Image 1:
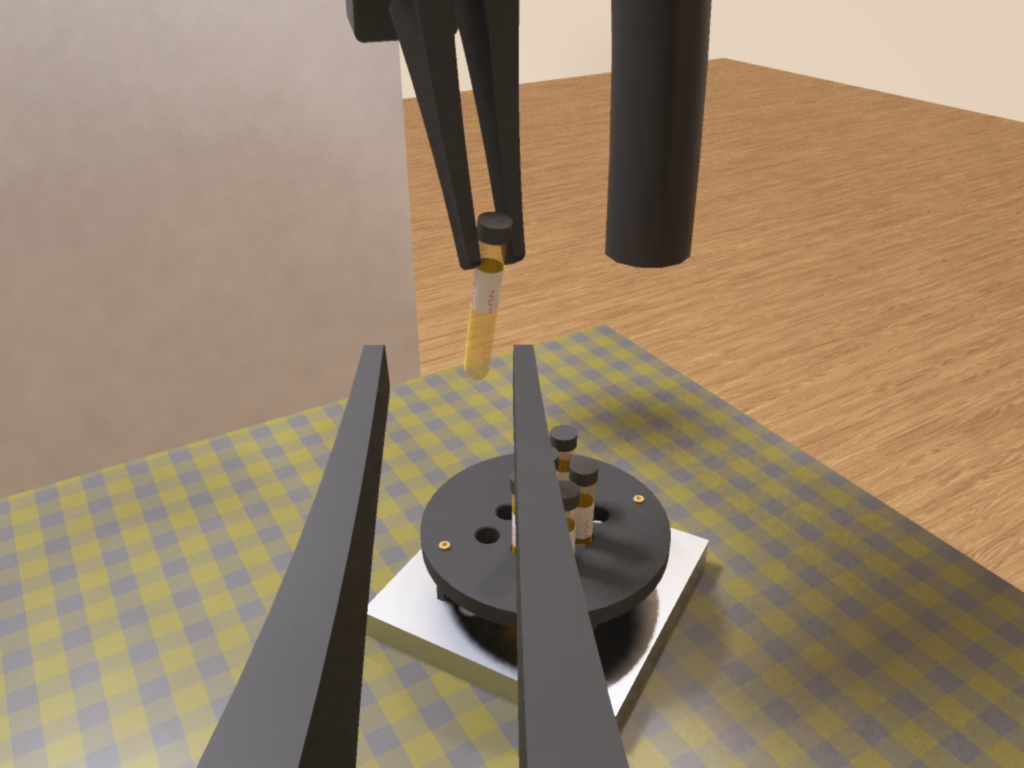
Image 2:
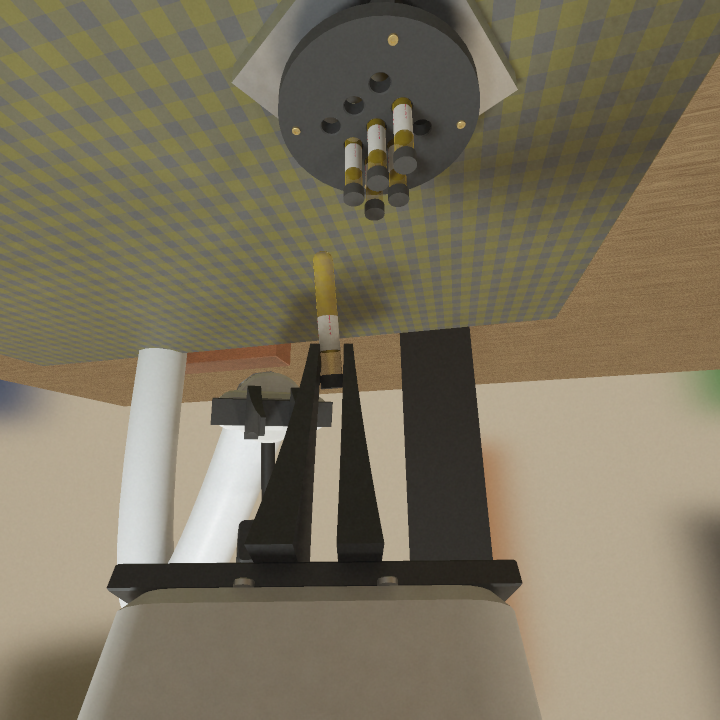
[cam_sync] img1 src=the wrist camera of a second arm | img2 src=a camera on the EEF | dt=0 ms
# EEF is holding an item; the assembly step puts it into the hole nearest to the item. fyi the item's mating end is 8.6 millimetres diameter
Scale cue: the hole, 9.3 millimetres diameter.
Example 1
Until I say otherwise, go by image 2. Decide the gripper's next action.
Tilt the item's tail end 5° left and 10° closer to the camera, pivoting on its tip. Move the item 3 mm right. Then slide it straight in.
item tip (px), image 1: [475, 376]
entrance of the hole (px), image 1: [487, 534]
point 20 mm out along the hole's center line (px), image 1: [486, 492]
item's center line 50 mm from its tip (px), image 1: [491, 247]
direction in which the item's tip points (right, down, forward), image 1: [-0.12, 0.77, 0.63]
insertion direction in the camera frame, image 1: [0.00, 0.86, 0.51]
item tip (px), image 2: [322, 251]
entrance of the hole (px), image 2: [331, 126]
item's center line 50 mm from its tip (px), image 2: [331, 365]
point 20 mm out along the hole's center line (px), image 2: [330, 159]
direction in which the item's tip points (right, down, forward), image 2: [-0.09, -0.99, 0.11]
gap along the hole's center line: 70 mm
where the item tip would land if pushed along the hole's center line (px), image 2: [324, 126]
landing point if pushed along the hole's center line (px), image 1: [479, 536]
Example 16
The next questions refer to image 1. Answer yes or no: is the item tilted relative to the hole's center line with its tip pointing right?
no
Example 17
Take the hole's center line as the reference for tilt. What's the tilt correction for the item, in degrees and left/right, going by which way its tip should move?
7° right
